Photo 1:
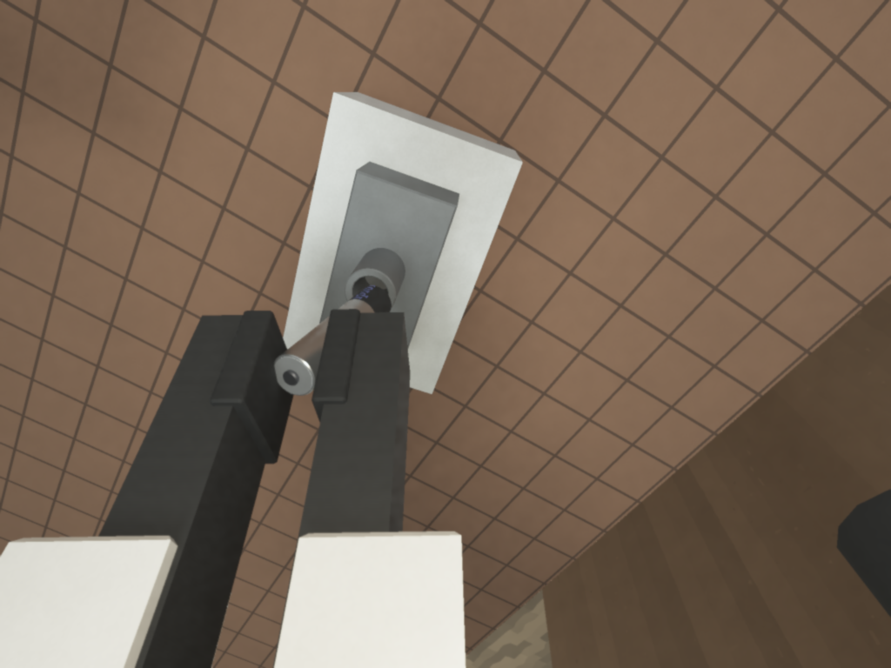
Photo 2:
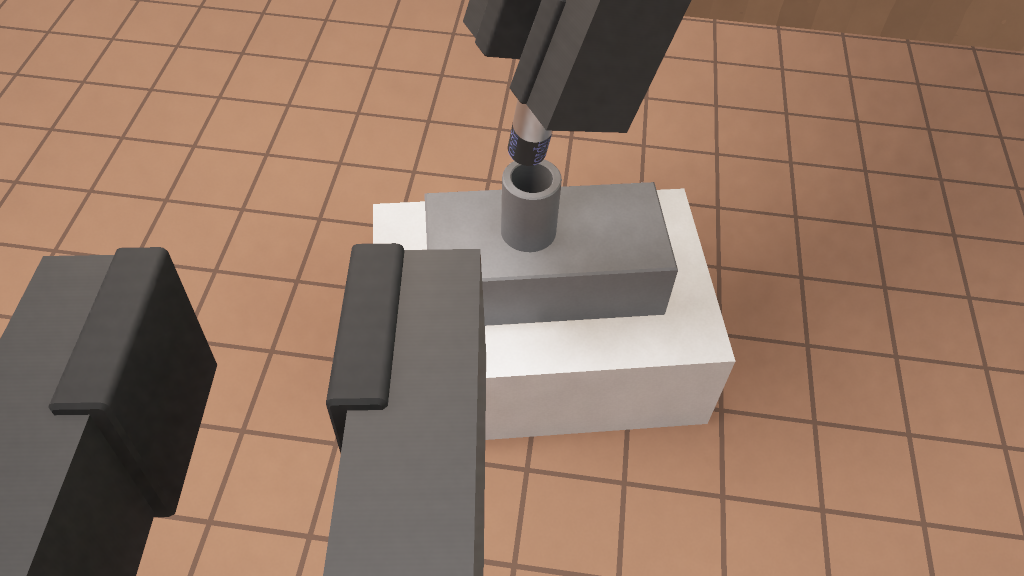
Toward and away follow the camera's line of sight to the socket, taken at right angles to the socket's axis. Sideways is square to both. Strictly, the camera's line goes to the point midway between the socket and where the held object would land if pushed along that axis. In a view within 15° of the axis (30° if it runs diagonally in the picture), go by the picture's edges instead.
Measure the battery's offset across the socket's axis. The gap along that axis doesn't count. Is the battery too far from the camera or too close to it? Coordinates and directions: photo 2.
Too far from the camera, by 3 mm.
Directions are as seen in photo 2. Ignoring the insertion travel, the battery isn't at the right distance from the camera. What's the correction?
Bring it closer to the camera.
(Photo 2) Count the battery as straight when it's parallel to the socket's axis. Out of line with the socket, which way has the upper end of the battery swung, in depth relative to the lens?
Toward the lens
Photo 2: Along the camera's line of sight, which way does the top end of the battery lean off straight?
Toward the camera
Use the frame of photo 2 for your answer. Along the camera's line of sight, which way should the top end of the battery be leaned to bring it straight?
Away from the camera
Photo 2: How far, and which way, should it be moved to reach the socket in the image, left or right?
2 mm right
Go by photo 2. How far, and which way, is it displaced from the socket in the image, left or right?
2 mm left
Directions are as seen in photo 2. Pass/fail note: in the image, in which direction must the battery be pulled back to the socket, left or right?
Right
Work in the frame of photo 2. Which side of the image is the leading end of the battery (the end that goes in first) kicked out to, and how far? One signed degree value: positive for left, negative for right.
6°
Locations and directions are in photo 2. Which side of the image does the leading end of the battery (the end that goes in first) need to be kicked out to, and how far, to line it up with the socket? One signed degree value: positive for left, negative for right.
-6°
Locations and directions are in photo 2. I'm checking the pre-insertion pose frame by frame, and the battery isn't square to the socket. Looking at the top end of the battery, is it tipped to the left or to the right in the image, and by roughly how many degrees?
To the right, about 6°
